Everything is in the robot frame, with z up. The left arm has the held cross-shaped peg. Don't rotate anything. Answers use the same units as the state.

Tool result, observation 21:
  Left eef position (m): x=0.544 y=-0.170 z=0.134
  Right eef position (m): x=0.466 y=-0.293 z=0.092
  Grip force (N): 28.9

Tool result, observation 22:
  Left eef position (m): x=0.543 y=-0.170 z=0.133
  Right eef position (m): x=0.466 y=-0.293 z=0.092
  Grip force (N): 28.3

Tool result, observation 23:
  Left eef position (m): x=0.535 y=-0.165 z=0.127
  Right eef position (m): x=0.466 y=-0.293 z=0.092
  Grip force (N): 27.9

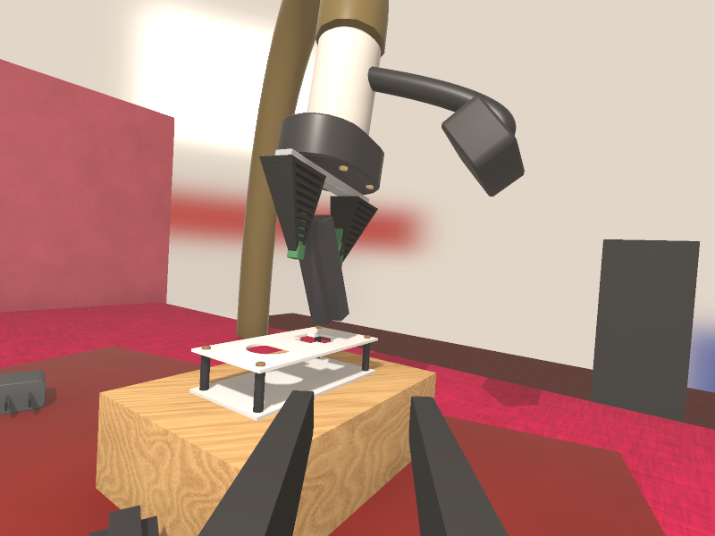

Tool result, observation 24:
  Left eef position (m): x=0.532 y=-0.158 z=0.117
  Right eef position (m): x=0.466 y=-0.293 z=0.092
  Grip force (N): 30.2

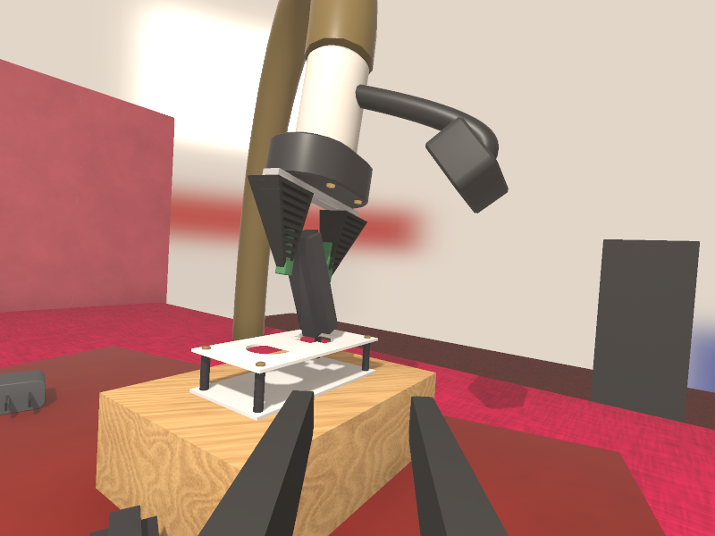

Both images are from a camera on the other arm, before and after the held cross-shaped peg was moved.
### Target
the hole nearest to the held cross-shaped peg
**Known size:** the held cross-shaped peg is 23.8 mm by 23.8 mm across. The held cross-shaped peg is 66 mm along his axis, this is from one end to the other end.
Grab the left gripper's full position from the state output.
x=0.532 y=-0.158 z=0.117
